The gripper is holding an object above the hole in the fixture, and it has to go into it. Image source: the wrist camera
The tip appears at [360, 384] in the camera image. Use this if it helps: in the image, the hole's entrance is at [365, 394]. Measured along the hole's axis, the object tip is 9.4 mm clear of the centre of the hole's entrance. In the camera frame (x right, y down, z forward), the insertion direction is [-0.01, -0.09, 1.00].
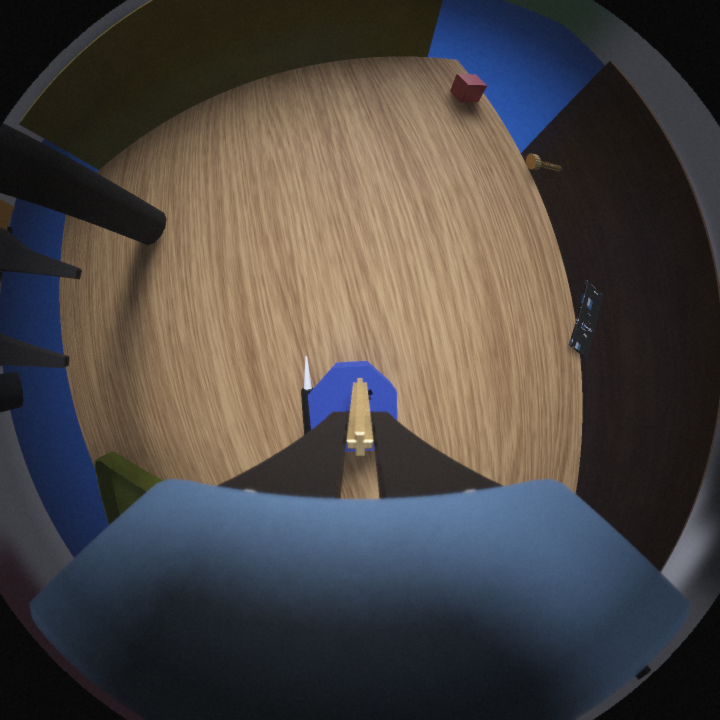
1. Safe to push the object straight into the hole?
No. Tilt the object's back end 3 deg up in the image, pivoting on its tip. Roll it 26 deg counterclockwise, as seen from its back end. Move the object 3.9 mm right and 8.5 mm down in the image. Then guide it straight in.
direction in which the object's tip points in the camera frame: [0.00, -0.14, 0.99]
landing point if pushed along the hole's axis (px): [359, 382]
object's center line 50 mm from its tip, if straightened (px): [360, 404]
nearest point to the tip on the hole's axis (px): [366, 397]
